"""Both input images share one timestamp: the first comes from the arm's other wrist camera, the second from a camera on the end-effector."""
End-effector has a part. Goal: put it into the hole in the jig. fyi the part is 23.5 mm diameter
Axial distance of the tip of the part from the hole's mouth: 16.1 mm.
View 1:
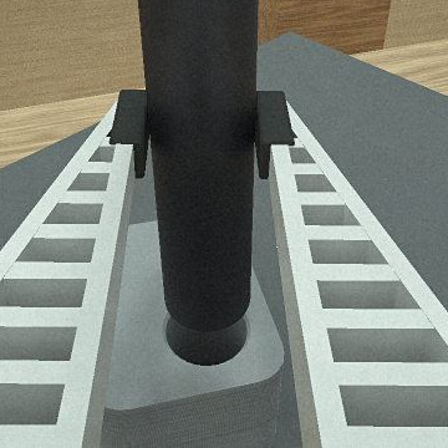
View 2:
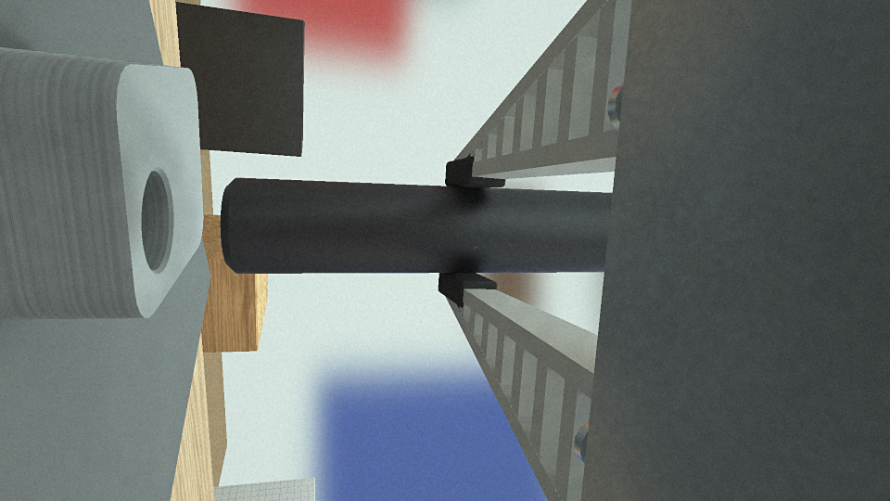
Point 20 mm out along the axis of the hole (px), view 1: (206, 280)
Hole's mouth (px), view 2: (159, 221)
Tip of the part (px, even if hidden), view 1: (207, 300)
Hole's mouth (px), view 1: (206, 328)
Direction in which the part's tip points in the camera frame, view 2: [-0.97, 0.00, -0.23]
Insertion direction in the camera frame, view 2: [-0.97, -0.02, -0.26]
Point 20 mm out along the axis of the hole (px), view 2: (247, 224)
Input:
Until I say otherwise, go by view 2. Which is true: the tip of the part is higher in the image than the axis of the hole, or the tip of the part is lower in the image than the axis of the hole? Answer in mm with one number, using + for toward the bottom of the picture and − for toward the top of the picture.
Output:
0.5
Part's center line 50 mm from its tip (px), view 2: (428, 229)
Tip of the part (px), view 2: (228, 225)
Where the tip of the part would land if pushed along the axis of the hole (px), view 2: (155, 223)
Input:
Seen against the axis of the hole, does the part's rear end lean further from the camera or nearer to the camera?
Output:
Nearer
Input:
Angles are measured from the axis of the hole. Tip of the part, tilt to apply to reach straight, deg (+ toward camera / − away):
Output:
1.5°
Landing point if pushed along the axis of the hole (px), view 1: (207, 337)
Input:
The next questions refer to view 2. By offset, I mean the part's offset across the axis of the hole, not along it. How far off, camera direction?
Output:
3.3 mm too close to the camera.
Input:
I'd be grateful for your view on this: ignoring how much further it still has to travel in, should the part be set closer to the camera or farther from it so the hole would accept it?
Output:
farther
